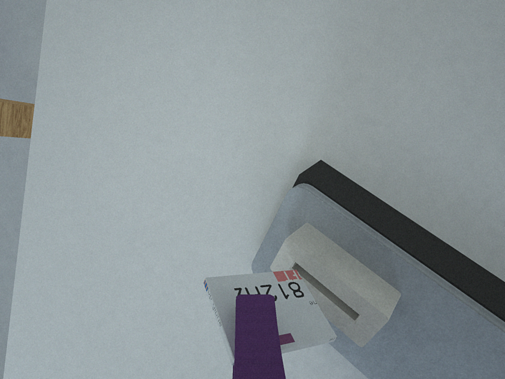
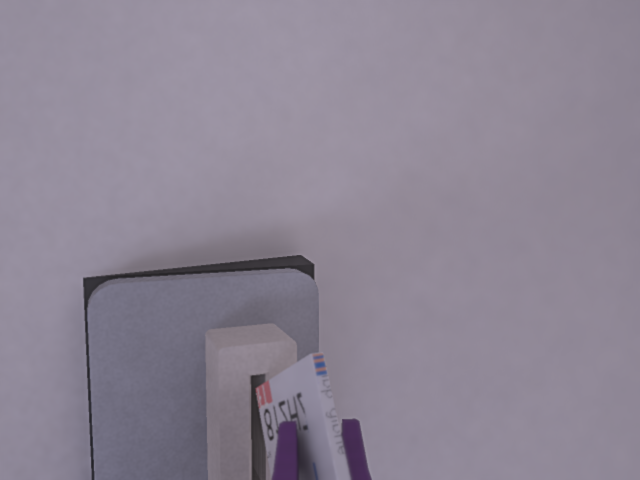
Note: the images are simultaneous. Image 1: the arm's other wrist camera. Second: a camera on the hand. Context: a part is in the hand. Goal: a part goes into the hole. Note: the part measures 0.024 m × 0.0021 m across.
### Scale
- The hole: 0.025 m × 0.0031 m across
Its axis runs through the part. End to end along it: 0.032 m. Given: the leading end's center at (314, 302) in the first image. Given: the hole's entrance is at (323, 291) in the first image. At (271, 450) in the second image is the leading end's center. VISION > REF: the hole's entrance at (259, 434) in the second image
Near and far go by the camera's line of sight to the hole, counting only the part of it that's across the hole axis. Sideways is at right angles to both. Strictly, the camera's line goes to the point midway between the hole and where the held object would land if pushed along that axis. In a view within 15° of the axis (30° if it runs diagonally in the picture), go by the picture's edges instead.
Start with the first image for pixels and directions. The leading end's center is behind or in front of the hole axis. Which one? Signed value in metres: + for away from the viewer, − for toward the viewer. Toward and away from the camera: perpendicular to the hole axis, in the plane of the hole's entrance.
-0.0005
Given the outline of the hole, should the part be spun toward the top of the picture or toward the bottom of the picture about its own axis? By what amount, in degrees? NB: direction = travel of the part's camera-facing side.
2 degrees down
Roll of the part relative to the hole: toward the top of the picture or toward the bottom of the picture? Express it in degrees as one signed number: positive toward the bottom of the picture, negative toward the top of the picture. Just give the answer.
-2
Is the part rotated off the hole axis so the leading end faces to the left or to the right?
right
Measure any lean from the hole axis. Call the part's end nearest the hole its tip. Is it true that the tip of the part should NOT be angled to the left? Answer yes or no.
no
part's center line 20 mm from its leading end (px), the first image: (257, 311)
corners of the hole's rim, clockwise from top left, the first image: (294, 262), (359, 316), (354, 321), (290, 268)
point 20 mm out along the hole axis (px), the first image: (291, 328)
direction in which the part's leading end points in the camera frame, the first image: [0.86, 0.05, 0.51]
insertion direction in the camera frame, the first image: [0.59, -0.29, 0.76]
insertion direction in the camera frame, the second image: [-0.37, -0.11, 0.92]
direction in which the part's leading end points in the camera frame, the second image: [-0.36, 0.39, 0.85]
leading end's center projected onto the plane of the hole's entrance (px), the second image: (261, 435)
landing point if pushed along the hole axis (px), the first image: (324, 290)
